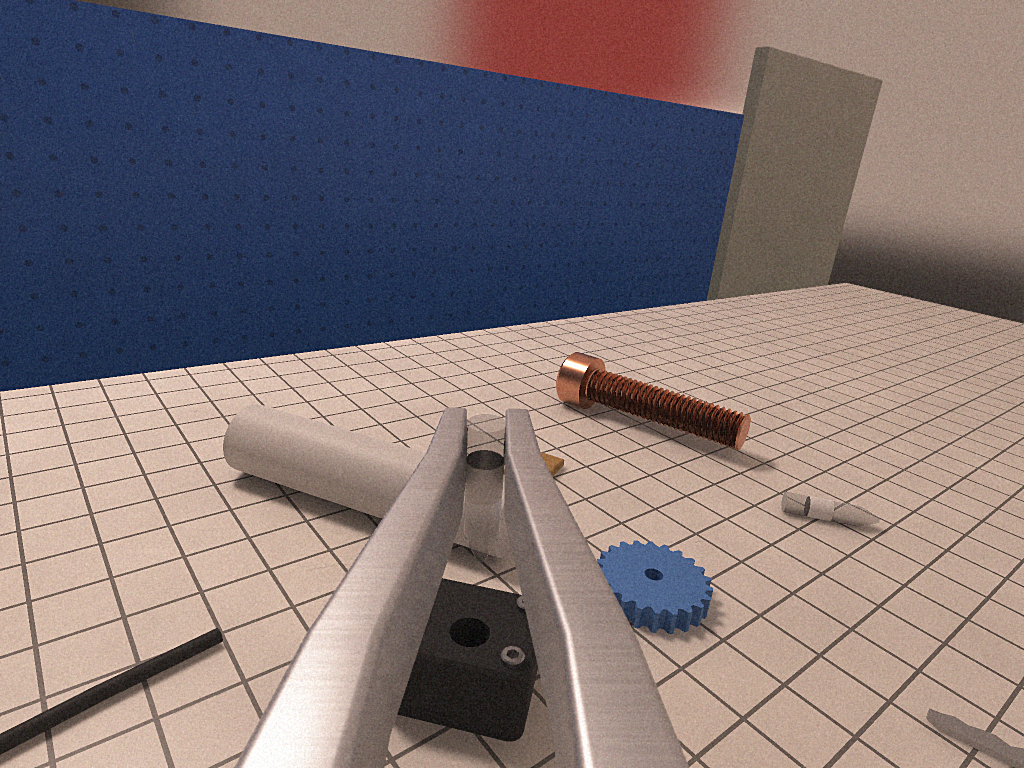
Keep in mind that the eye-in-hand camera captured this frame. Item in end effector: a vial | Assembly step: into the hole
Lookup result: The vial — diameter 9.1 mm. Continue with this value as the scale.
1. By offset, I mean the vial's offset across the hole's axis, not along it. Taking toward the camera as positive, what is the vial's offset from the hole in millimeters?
-1.2 mm
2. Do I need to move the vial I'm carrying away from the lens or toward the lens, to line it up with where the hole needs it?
I need to move it toward the lens.
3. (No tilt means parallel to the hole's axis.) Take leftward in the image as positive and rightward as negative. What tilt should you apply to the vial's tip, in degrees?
2°
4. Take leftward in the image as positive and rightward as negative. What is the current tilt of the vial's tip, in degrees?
-2°
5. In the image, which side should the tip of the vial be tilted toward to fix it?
Left
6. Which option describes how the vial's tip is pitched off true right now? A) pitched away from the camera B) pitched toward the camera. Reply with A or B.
A
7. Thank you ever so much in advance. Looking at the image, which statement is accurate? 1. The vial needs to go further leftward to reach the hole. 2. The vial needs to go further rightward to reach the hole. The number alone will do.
1
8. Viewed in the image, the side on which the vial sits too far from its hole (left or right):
Right
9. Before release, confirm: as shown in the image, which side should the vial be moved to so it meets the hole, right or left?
Left
